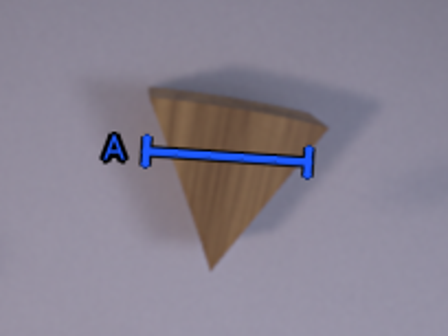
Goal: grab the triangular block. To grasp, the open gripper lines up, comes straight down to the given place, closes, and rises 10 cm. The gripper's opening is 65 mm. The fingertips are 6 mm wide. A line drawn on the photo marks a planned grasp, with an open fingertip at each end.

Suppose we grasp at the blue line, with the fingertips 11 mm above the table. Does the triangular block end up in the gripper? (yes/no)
yes
